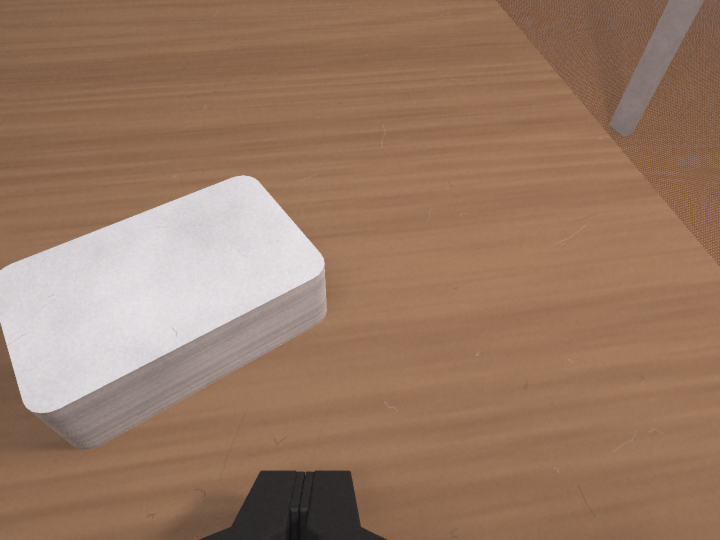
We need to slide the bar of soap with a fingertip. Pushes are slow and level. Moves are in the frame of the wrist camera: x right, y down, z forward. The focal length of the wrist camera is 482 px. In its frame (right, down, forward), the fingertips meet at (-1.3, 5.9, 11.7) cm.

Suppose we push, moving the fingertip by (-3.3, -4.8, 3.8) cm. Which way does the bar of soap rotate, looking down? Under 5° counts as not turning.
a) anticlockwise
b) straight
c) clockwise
a

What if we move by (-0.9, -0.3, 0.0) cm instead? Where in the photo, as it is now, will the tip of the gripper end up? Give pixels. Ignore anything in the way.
(268, 500)
